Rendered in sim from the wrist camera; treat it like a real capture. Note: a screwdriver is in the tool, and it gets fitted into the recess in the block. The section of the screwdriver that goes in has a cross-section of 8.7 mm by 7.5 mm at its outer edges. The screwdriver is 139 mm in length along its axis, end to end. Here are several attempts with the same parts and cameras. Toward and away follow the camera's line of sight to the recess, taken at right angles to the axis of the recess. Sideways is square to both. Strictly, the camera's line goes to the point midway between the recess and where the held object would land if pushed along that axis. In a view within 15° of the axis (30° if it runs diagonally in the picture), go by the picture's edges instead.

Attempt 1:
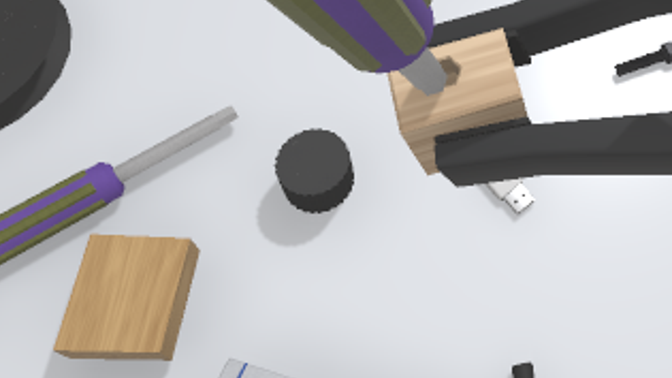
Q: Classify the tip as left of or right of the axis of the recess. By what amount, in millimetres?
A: Left, 3.6 mm
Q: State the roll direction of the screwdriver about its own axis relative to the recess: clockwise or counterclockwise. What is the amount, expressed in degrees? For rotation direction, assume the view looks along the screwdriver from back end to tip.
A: 0.0°
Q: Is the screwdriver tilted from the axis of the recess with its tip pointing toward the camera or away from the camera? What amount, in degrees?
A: Away, 12.3°
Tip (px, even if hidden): (431, 80)

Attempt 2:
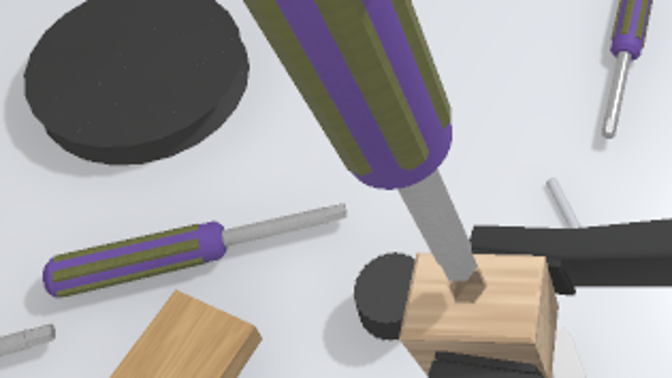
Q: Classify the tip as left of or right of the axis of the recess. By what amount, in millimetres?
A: Right, 0.8 mm
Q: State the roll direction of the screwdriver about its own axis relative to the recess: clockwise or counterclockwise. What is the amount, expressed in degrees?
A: Counterclockwise, 1.7°
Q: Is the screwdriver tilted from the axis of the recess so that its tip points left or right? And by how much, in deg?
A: 0.0°
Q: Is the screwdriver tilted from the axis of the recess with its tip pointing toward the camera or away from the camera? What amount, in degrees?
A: 0.0°
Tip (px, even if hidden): (460, 266)

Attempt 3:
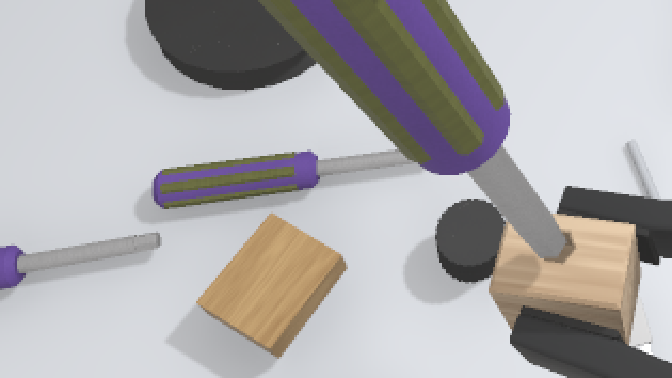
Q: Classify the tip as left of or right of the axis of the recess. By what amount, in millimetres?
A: Left, 1.2 mm
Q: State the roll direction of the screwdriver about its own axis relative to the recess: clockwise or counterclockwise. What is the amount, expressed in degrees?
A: Counterclockwise, 8.5°
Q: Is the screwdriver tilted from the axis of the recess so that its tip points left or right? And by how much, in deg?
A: Right, 7.7°
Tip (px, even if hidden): (550, 243)
